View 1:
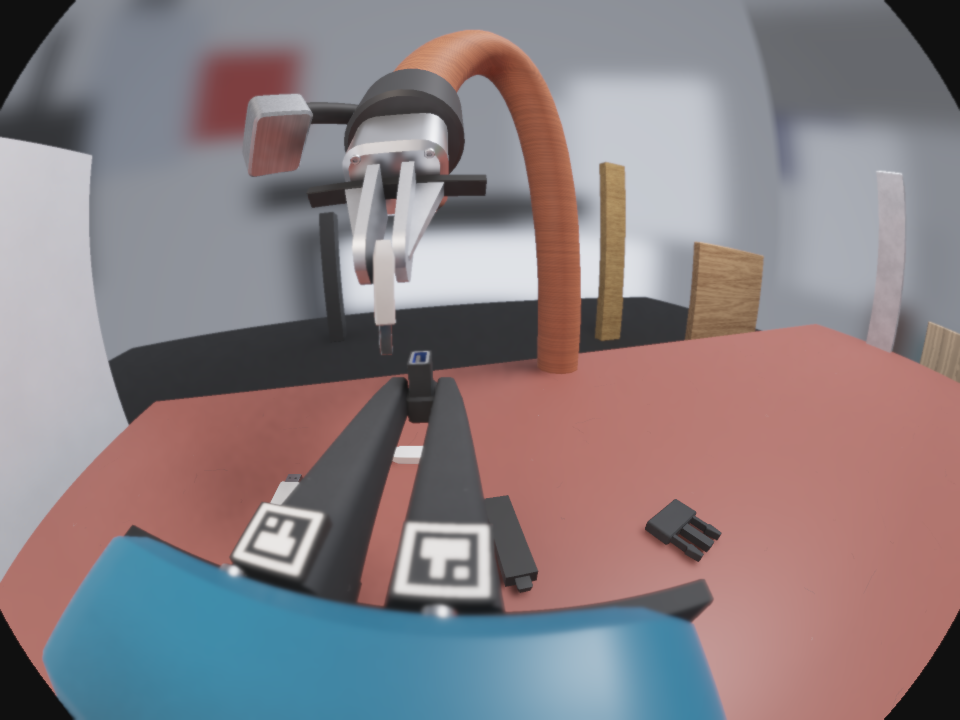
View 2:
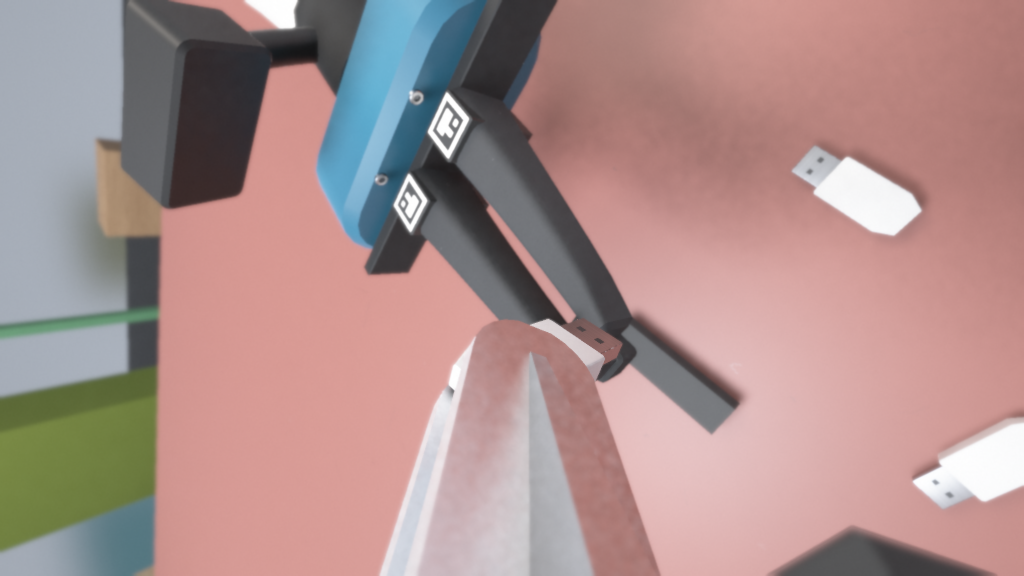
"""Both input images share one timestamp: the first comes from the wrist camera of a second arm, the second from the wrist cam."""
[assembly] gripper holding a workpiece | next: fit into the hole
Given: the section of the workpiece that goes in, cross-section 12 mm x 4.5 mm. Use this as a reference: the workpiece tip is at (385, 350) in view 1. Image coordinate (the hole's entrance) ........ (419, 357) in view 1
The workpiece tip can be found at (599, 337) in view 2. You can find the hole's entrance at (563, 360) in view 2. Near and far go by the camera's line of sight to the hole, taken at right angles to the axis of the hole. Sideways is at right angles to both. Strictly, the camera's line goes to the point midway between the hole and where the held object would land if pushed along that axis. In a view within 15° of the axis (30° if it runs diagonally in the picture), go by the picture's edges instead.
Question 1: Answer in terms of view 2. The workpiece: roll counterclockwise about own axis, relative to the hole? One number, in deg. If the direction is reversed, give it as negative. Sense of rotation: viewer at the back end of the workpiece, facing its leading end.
+14

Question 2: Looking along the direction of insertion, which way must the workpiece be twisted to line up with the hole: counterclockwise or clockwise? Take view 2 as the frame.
clockwise

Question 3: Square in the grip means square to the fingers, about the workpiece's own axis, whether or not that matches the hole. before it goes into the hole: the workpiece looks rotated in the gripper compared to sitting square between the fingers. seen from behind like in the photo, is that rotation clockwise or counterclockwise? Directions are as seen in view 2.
counterclockwise

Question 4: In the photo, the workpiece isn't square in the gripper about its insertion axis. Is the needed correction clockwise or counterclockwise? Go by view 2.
Clockwise

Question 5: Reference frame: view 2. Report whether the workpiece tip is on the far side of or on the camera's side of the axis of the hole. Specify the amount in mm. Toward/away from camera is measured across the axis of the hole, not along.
camera's side, 14 mm

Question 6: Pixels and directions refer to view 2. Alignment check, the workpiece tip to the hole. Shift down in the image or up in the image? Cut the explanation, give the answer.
down

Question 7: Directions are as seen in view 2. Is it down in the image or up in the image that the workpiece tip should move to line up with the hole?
down
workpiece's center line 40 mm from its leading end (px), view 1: (383, 247)
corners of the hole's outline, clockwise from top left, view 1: (414, 352), (427, 351), (425, 362), (411, 363)
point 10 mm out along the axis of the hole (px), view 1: (418, 331)
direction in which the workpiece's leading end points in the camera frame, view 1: [-0.04, 0.94, 0.34]
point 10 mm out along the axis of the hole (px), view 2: (541, 369)
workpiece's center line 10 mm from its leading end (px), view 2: (576, 347)
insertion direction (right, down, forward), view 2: [0.64, -0.12, 0.76]
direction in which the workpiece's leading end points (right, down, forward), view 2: [0.67, -0.14, 0.73]
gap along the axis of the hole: 2 mm
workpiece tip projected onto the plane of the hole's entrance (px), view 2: (603, 335)
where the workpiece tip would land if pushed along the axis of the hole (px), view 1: (386, 355)
